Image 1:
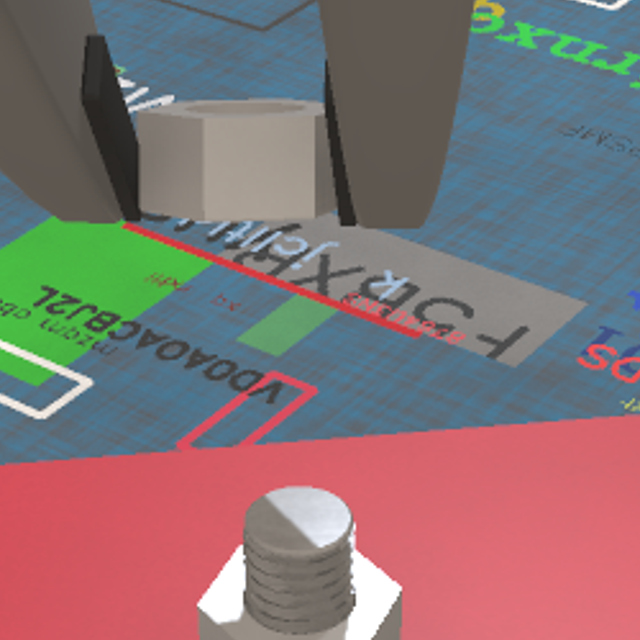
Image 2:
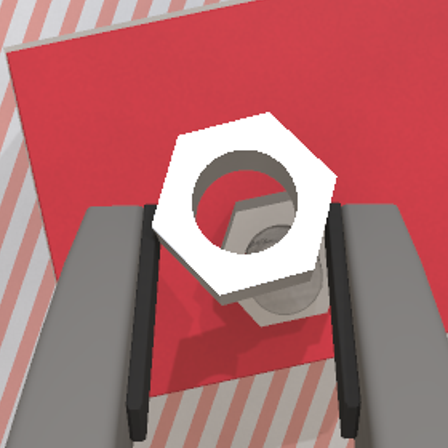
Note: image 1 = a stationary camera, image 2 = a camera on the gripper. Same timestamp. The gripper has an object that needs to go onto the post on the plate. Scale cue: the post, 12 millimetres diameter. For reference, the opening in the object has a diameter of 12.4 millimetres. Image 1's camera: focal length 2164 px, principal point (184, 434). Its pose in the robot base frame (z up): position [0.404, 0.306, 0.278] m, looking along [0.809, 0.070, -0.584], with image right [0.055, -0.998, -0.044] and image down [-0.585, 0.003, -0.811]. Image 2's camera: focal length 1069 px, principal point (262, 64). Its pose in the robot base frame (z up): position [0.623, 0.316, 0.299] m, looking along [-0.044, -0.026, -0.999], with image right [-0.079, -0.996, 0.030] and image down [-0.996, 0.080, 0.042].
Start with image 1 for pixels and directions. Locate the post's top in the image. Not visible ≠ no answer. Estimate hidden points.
(298, 517)
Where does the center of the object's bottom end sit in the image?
(246, 208)
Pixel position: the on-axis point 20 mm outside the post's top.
(295, 359)
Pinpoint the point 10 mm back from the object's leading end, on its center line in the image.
(245, 110)
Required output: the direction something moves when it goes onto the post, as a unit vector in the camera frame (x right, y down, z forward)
[0.04, 0.81, 0.58]
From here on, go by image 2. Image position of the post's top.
(285, 278)
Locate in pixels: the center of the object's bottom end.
(245, 218)
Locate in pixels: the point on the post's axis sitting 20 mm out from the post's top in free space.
(292, 314)
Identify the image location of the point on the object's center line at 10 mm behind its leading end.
(244, 201)
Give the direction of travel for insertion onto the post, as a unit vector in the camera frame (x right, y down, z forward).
[-0.03, -0.04, 1.00]
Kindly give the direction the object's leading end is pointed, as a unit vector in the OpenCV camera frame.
[0.00, 0.33, 0.94]
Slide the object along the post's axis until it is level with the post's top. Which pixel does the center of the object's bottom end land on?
(243, 183)
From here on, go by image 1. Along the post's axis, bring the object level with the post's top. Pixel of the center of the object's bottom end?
(253, 433)
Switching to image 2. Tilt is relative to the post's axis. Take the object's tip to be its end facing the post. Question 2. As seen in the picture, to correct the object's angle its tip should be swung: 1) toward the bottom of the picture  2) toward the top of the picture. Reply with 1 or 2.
2
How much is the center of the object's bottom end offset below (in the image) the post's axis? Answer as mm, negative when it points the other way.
-15
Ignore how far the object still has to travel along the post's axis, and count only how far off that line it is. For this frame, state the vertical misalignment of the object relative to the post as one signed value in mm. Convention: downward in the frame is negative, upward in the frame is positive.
+15 mm
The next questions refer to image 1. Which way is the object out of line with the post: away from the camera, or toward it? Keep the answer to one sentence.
It is out of line away from the camera.
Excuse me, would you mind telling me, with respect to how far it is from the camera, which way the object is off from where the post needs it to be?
Too far from the camera
